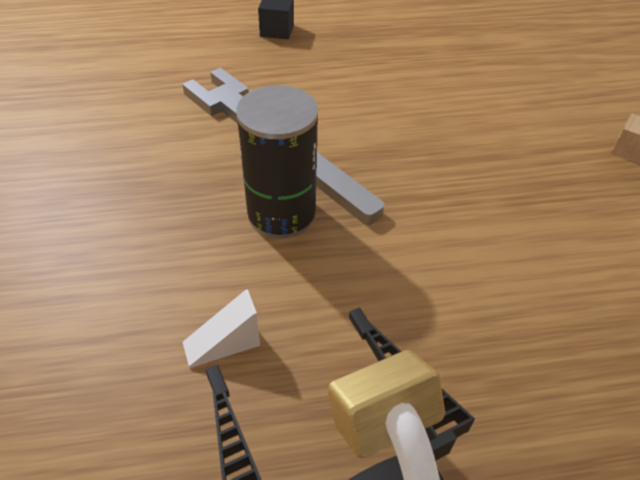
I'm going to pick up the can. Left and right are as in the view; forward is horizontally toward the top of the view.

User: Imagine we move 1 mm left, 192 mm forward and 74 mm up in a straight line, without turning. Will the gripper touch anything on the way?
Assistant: No
